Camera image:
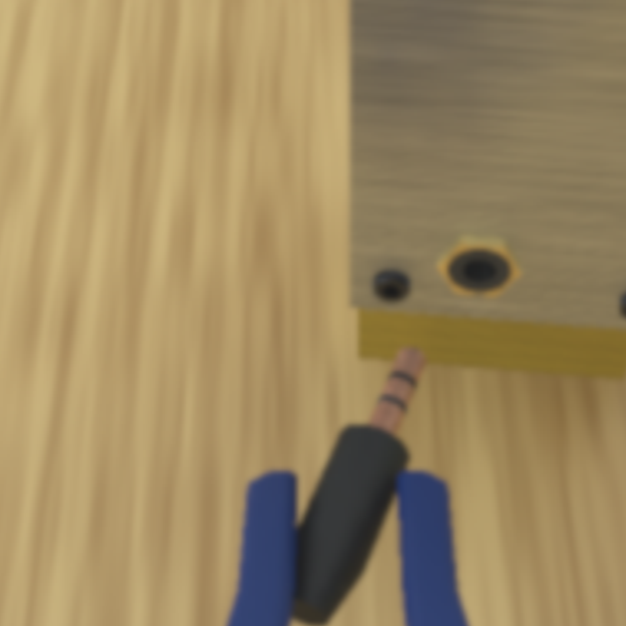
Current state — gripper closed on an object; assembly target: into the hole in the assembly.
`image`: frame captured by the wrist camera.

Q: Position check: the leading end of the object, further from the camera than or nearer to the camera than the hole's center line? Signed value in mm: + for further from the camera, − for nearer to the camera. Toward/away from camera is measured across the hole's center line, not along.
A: 0
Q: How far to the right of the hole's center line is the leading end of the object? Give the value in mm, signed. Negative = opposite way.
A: -7
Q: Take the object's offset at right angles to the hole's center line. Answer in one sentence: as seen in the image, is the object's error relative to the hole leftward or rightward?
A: Its error is leftward.
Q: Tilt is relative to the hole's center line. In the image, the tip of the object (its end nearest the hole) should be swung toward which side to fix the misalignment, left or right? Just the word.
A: left
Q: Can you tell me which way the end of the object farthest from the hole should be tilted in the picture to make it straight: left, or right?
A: Right
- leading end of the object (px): [414, 354]
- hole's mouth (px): [479, 270]
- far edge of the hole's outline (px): [478, 282]
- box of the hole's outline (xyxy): [462, 259, 496, 282]
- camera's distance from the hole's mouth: 15.7 cm
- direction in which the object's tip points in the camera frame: [0.34, -0.81, 0.47]
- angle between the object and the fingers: 27 deg
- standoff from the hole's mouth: 14 mm
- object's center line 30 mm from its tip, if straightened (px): [393, 579]
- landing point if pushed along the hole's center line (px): [422, 265]
